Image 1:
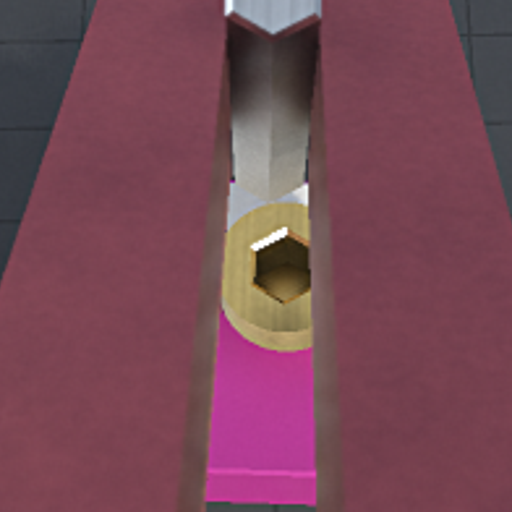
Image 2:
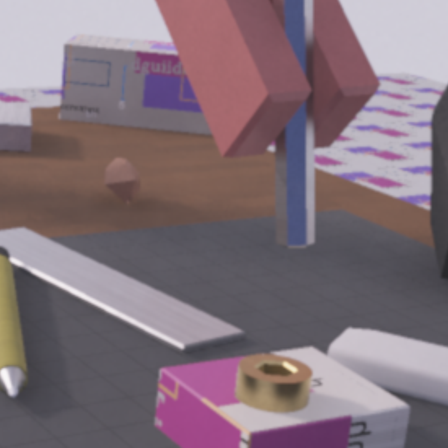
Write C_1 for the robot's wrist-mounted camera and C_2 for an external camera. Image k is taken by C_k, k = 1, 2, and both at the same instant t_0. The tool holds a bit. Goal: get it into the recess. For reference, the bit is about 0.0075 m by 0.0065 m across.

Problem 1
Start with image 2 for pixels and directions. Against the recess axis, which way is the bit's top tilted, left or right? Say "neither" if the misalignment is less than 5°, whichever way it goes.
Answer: Left

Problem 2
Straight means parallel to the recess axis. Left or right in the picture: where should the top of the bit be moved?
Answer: Right

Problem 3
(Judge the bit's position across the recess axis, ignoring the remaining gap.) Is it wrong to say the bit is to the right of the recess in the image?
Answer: No

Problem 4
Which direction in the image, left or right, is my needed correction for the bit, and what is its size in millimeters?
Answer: Left, 1 mm

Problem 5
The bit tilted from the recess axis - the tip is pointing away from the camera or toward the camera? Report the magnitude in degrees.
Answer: Toward, 6.2°

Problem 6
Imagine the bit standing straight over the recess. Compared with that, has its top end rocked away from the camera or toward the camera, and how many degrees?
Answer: Away from the camera, 6.2 degrees.

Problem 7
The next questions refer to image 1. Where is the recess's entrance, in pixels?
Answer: [285, 265]

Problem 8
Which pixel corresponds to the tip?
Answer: [269, 166]

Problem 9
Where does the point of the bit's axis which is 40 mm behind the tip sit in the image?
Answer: [273, 29]

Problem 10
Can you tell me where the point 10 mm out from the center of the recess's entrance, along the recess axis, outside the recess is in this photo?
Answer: [283, 231]

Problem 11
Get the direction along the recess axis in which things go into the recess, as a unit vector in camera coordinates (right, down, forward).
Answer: [0.05, 0.46, 0.88]

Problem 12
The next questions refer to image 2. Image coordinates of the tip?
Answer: [295, 245]

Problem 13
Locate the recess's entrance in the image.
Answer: [275, 368]

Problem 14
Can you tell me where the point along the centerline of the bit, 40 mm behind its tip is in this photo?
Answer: [293, 34]

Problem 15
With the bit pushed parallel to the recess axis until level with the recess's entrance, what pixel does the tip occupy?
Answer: [279, 368]

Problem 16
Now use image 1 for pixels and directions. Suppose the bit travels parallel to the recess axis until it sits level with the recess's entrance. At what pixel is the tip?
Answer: [276, 264]

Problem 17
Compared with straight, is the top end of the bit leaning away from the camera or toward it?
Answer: Toward

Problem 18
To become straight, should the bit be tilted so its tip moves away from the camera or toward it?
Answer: It should be tilted so its tip moves toward the camera.

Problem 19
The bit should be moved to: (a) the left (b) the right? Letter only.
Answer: b
